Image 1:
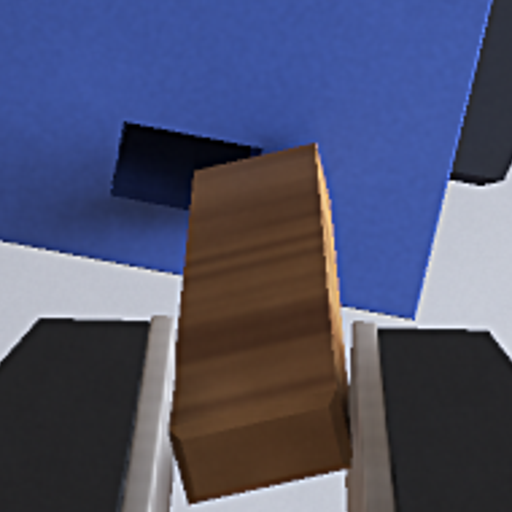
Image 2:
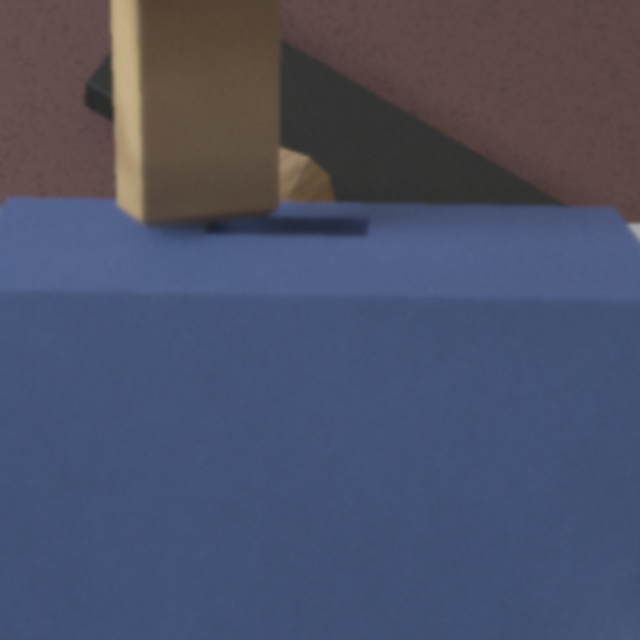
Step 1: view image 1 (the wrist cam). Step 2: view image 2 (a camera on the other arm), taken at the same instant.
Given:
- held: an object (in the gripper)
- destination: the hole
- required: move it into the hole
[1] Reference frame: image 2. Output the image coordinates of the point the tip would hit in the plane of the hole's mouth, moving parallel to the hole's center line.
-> (198,226)
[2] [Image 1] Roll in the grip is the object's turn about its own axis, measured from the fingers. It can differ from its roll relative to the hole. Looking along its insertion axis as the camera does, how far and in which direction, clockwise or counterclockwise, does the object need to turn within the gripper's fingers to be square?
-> It needs to turn 15° clockwise in the fingers.
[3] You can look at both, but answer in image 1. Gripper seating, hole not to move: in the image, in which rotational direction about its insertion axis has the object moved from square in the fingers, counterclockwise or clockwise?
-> Counterclockwise
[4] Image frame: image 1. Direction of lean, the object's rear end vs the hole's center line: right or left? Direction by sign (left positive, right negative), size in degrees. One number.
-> 0
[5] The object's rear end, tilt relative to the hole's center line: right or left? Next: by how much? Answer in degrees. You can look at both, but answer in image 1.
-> 0 degrees
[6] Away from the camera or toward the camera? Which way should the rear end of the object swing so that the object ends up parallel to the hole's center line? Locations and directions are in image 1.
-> Away
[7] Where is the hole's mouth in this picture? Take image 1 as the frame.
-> (185,171)
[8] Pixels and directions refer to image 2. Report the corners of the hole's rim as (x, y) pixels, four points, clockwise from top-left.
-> (208,215), (368,218), (371,237), (203,234)
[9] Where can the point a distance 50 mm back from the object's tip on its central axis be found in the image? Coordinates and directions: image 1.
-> (261,392)
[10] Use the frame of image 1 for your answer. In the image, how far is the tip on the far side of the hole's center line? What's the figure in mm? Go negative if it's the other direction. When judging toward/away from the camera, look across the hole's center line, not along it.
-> 0.2
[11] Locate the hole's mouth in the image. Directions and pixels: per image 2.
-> (288,226)
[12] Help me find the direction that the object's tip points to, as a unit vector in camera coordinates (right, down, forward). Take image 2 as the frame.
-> [-0.02, 0.92, 0.38]
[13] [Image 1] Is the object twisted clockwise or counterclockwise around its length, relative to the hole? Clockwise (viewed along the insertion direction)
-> Counterclockwise
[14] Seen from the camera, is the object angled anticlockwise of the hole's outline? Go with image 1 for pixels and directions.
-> Yes
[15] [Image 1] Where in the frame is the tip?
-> (262,183)
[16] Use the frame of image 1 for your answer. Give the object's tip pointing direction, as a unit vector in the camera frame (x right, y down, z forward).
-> [0.00, -0.31, 0.95]
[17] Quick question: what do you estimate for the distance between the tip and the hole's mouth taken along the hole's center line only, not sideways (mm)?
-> 0.7 mm
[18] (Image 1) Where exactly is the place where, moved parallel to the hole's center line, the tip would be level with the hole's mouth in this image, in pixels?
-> (262,181)
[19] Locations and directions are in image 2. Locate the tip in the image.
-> (198,216)
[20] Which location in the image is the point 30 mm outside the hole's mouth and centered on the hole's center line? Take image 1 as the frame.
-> (168,295)
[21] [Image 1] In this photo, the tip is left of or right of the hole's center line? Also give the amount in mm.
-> Right, 6.7 mm
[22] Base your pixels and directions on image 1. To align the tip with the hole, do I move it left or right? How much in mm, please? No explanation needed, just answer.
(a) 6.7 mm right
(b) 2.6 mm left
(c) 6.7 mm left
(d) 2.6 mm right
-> c
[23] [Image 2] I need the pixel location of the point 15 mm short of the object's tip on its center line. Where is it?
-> (195,8)
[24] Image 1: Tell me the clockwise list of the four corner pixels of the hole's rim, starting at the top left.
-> (123,121), (262,148), (247,221), (109,195)
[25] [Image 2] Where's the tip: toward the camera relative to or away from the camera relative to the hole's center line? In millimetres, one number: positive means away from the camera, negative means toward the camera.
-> -0.3
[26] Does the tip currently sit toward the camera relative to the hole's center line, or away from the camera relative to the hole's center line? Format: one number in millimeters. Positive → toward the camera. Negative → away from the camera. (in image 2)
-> 0.3
